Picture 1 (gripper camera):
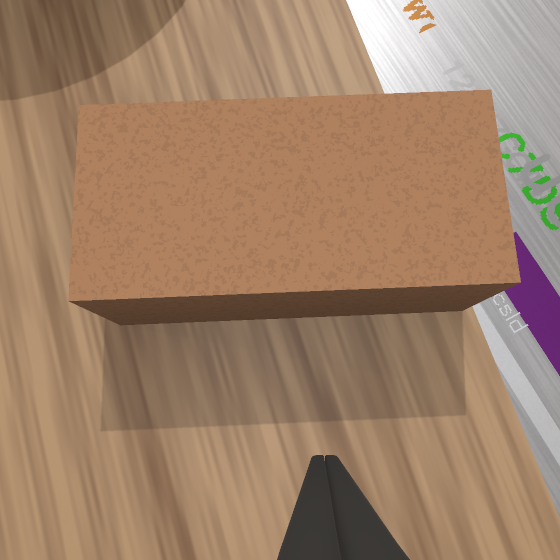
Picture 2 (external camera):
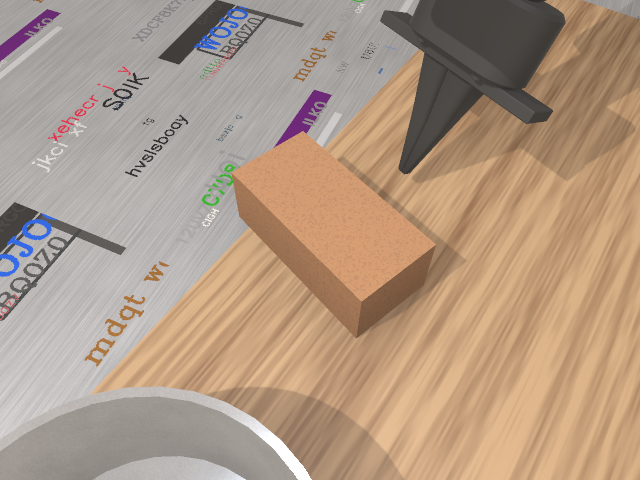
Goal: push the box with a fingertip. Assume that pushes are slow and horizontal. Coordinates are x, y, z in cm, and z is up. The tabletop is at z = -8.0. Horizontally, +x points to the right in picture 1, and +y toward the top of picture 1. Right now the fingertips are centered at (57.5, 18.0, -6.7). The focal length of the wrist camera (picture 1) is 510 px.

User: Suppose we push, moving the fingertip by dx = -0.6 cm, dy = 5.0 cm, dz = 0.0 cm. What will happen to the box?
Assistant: It slides along with almost no turn.

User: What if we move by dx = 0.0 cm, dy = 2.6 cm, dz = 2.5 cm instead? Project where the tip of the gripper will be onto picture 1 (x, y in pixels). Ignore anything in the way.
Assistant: (332, 332)

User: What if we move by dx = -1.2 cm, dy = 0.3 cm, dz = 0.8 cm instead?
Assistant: (270, 452)

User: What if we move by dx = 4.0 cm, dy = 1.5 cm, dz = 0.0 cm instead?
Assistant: (493, 393)

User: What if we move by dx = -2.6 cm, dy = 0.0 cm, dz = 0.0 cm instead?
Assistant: (208, 461)

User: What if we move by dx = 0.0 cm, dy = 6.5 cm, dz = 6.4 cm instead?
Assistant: (354, 3)
